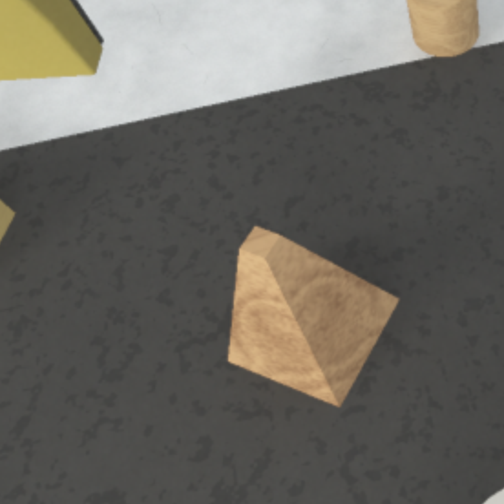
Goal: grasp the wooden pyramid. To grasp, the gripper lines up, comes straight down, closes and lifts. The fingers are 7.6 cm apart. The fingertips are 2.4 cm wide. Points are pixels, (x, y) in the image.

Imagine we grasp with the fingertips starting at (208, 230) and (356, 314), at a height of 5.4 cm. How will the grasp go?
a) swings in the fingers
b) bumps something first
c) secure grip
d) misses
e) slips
c
